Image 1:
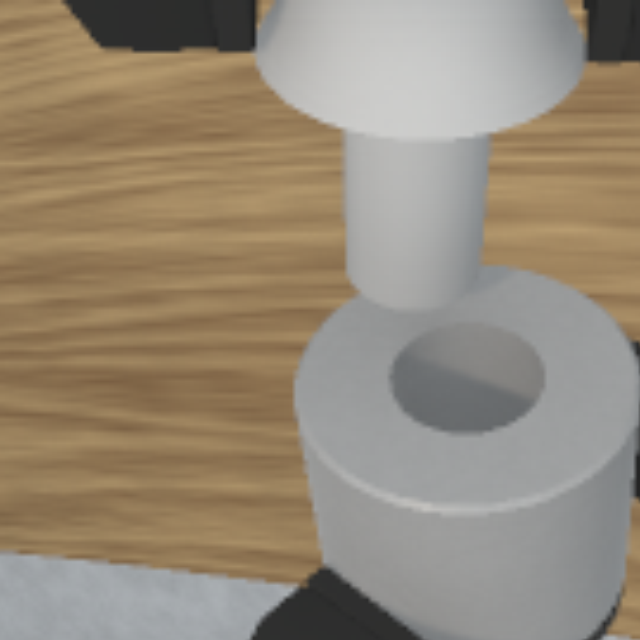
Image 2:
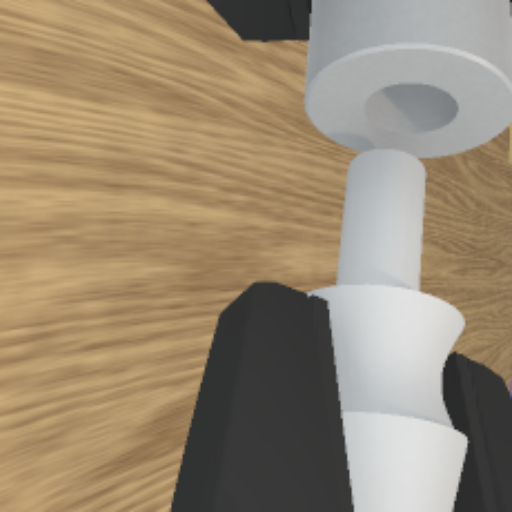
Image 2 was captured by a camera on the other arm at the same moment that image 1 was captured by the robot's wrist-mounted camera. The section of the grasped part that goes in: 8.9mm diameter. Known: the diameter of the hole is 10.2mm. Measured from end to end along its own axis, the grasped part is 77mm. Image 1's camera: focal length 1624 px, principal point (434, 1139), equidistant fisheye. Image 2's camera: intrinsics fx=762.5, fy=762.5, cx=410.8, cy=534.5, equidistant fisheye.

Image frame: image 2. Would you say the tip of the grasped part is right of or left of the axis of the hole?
Left

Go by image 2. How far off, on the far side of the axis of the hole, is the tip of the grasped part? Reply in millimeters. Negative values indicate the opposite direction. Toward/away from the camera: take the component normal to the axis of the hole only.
7.6

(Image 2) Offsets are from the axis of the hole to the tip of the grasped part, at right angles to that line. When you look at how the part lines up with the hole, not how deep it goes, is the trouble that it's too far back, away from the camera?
Yes

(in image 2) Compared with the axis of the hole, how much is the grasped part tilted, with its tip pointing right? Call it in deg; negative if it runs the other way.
3
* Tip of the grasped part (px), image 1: (412, 267)
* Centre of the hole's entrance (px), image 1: (467, 376)
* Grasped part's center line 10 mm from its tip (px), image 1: (416, 157)
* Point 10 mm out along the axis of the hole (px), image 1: (462, 270)
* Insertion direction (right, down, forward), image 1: [0.05, 0.27, 0.96]
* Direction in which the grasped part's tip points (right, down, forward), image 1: [-0.03, 0.27, 0.96]
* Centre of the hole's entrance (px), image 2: (411, 109)
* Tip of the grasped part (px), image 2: (387, 168)
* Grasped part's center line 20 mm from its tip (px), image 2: (374, 326)
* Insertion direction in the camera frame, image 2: [0.00, -1.00, 0.03]
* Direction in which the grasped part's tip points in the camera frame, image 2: [0.06, -0.99, 0.09]
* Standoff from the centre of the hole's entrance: 3.4 mm
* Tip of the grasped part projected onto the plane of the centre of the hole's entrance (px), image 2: (387, 144)
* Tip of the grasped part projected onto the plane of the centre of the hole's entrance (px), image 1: (415, 302)
